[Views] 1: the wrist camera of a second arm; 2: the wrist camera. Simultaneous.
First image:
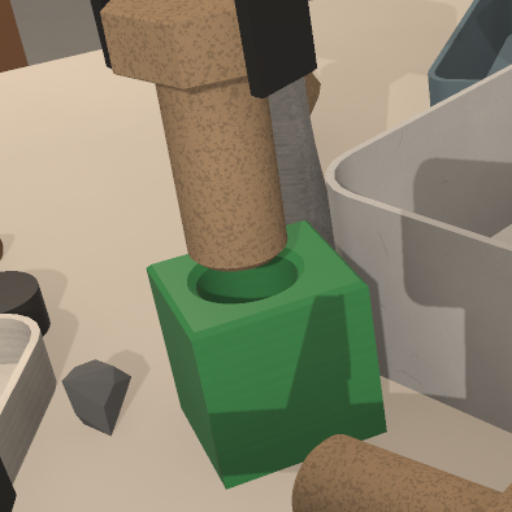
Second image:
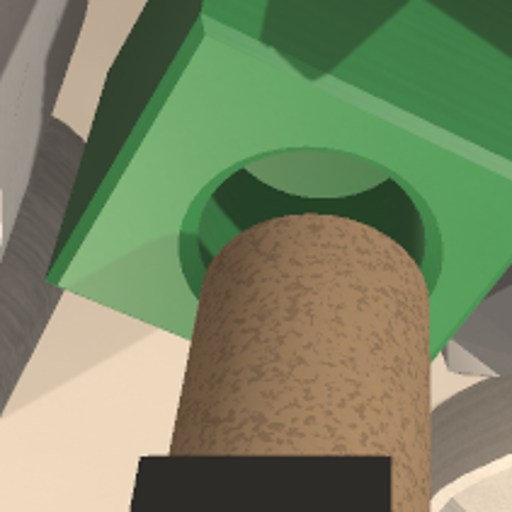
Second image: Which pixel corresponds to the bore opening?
[310, 254]

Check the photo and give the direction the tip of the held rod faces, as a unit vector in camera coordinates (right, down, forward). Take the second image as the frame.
[0.02, -0.53, 0.85]

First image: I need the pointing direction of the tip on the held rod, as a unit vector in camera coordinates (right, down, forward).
[0.05, 0.82, 0.57]

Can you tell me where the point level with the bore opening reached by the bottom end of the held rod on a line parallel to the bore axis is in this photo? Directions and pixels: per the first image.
[243, 274]

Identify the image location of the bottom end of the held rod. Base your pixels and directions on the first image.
[238, 250]

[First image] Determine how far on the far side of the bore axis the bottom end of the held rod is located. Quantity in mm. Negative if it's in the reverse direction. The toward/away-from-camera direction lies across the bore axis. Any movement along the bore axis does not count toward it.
-1

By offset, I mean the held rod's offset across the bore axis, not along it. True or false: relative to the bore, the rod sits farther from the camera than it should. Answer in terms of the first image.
False

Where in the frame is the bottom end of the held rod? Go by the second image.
[316, 294]

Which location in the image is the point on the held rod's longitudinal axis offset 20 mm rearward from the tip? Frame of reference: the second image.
[304, 421]

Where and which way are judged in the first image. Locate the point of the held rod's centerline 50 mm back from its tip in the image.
[207, 60]

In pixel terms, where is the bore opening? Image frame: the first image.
[246, 272]

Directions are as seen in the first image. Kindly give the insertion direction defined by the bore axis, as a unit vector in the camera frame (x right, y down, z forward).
[0.08, 0.82, 0.57]

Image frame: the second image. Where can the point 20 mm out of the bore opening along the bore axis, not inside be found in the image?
[302, 375]

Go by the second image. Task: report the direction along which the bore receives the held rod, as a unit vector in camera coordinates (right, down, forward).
[0.00, -0.55, 0.84]

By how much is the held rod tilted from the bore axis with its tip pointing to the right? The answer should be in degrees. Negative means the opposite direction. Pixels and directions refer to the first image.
-2

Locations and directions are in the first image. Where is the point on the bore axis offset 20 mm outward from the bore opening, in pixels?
[232, 203]

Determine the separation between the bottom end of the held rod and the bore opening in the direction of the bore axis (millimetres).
7 mm

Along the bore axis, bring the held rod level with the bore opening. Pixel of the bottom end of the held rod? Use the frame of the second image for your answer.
[318, 254]
